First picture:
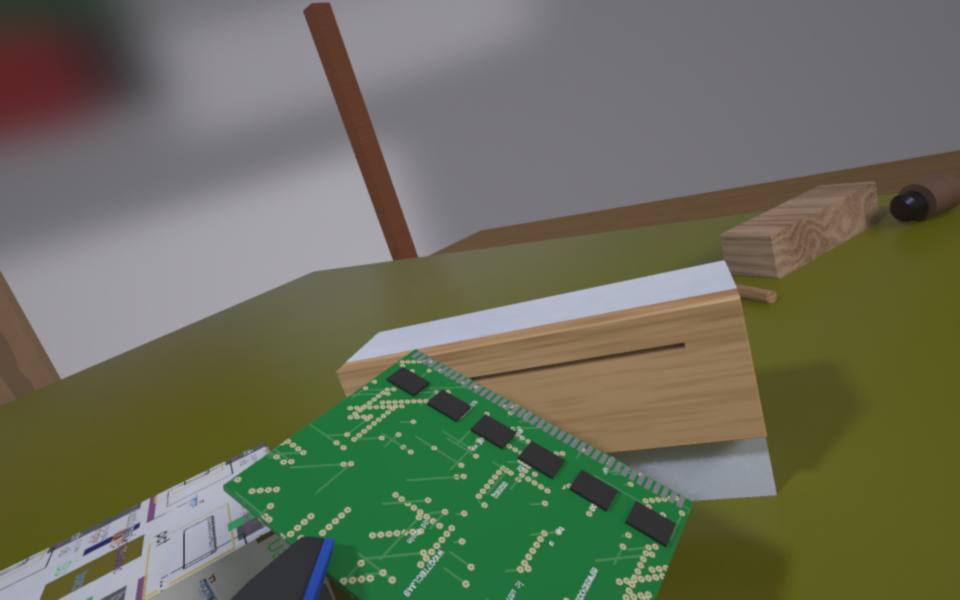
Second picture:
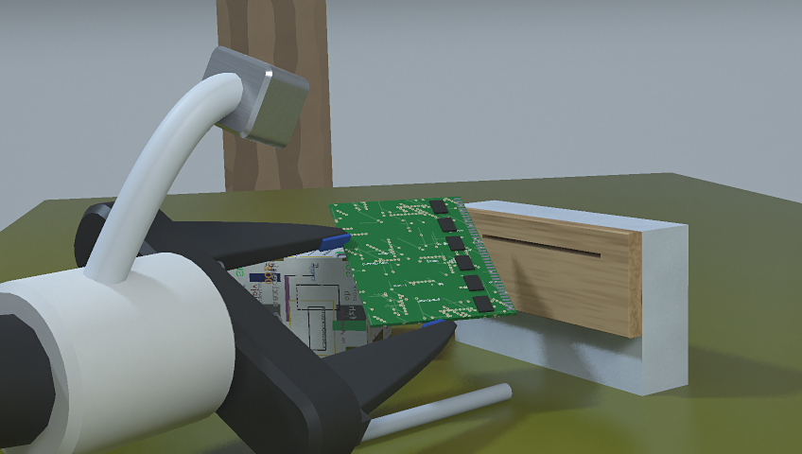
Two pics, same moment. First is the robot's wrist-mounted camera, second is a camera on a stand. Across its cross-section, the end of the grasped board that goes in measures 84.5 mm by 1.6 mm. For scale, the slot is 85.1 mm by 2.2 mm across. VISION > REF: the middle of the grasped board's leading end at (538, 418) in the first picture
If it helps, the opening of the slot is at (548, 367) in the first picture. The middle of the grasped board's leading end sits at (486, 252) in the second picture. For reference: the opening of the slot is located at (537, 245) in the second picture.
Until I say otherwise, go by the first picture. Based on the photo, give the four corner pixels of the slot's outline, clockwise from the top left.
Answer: (434, 383), (679, 343), (680, 349), (436, 388)
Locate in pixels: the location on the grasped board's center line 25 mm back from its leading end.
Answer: (488, 475)
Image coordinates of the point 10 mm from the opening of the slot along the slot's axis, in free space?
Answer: (542, 382)
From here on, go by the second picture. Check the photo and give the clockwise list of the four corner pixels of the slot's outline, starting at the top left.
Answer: (484, 234), (598, 253), (598, 258), (484, 238)
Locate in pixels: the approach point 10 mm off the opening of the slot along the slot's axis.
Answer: (521, 247)
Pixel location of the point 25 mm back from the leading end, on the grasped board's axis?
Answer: (434, 256)
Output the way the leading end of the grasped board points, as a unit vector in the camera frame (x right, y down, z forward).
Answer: [0.96, -0.06, 0.26]
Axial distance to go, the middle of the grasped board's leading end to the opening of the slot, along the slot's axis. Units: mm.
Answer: 33 mm
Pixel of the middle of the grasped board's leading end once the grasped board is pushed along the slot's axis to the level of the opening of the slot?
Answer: (542, 244)
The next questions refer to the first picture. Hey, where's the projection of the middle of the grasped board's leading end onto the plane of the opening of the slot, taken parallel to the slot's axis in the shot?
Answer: (556, 363)
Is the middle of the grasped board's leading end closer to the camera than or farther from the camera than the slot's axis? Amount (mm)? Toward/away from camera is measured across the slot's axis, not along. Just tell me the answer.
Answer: 2 mm closer
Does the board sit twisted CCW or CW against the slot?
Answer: It sits twisted 30.4° CW.
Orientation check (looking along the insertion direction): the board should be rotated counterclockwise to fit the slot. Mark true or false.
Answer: True
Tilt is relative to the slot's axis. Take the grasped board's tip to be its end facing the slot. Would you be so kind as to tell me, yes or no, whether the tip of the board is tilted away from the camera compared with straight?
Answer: No
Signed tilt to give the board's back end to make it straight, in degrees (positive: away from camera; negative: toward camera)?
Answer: -9.8°
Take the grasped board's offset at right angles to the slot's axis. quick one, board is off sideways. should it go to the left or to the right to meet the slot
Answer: to the left
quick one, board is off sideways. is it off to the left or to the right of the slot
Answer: to the right
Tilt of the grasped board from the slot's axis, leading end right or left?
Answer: right
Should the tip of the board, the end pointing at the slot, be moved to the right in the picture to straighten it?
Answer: No
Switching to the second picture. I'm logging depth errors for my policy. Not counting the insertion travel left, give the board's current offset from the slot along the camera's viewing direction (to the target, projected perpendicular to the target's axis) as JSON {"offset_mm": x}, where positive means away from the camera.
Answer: {"offset_mm": -3}
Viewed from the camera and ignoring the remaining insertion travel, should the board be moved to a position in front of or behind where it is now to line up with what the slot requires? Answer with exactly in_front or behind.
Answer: behind
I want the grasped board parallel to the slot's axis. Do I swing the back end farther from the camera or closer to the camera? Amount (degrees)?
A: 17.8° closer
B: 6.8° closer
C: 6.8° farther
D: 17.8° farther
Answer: A
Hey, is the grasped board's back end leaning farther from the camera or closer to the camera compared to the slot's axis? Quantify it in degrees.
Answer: 17.8° farther
